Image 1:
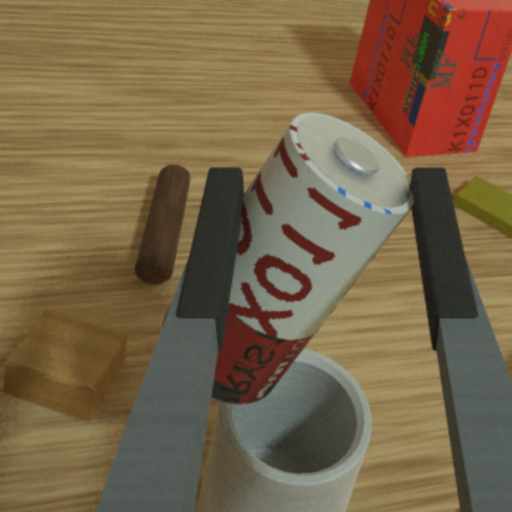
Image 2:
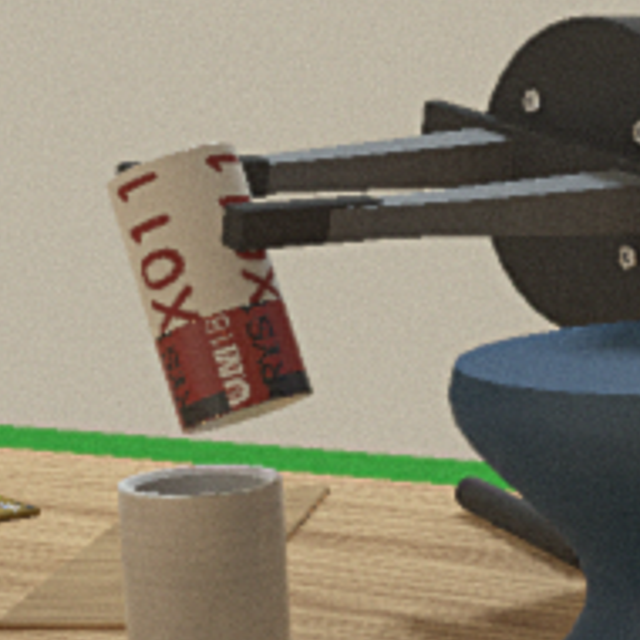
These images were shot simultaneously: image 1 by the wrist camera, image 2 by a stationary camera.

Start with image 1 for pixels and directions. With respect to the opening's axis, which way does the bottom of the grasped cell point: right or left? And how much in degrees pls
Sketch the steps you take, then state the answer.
Bottom at (221,346)
50 mm back along its center line: (354,159)
If it were straight, that would be at (261,138)
The difference has a component of 95.0 px right
At about 5.76 px/mm, that's 95.0 / 5.76 = 16.5 mm
Its back end leans asin(16.5 / 50) = 19° that way, so its bottom points left
Final answer: Left, 19°

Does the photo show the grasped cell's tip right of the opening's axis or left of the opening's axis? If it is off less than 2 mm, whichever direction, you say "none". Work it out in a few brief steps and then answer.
Bottom at (221,346), opening at (296,408)
Gap along the axis ≈ 14.6 mm
Pushed straight in, it lands at (211,396)
Its miss has a component of 85.3 px left
Scale that way ≈ 4.81 px/mm
Offset = 85.3 / 4.81 = 17.7 mm
Final answer: Left

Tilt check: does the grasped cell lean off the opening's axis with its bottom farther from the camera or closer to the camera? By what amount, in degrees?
Closer, 6°
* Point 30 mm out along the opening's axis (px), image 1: (324,303)
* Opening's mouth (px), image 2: (199,480)
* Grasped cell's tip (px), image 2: (248,414)
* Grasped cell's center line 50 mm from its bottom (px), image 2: (170,165)
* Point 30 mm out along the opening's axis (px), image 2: (190,326)
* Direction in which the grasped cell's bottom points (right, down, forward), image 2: [0.29, 0.93, -0.21]
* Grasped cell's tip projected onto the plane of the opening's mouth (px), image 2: (252,491)

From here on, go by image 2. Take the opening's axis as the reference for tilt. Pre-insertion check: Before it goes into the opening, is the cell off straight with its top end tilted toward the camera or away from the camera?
Its top end is tilted 15° away from the camera.

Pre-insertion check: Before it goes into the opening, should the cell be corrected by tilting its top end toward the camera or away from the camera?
Its top end should be tilted 15° toward the camera.

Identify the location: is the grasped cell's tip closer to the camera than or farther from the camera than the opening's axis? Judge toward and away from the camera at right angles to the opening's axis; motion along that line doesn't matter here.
Closer

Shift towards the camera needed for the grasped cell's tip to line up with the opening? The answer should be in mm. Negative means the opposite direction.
-14.7
